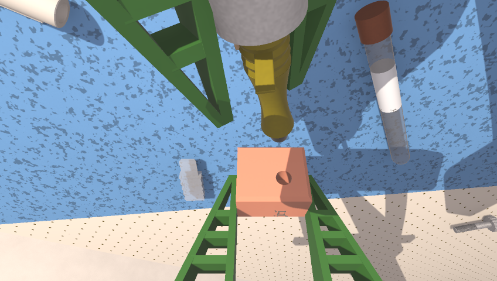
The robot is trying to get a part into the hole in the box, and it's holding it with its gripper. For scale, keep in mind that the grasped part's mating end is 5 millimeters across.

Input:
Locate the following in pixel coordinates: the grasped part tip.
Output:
[279, 135]
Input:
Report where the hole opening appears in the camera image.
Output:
[283, 177]
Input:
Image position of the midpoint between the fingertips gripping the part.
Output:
[256, 99]
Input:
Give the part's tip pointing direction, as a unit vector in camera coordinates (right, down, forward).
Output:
[0.18, 0.41, 0.89]
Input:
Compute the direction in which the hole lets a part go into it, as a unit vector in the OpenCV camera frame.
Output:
[0.00, 0.57, 0.82]
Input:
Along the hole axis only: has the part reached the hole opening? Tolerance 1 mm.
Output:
no
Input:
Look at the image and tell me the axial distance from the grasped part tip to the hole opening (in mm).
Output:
18
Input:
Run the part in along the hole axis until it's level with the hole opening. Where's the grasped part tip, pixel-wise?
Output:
[274, 166]
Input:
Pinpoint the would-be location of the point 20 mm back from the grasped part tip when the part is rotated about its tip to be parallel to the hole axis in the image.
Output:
[287, 81]
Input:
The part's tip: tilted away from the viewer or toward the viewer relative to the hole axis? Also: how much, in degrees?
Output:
12° away
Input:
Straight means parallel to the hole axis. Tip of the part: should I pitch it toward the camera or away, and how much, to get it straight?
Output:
Toward, 12°
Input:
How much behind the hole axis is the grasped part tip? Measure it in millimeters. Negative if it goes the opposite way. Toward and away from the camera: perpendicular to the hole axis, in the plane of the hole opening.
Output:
4
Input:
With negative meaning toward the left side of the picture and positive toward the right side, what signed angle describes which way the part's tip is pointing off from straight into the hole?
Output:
+8°
